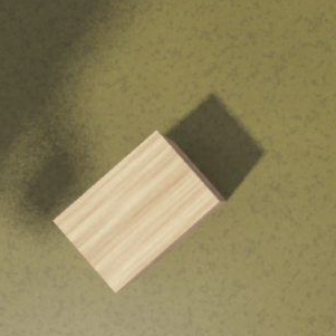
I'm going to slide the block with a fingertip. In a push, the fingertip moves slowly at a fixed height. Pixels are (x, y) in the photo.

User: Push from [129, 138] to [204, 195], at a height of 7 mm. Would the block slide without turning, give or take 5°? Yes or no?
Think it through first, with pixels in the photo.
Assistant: In the photo, it goes mostly right.
The center of mass is at [147, 210]. Projected to the push's height, it's at [154, 209].
The push's line passes above the center of mass.
Pushing right, above the center of mass, turns it clockwise.
Answer: No
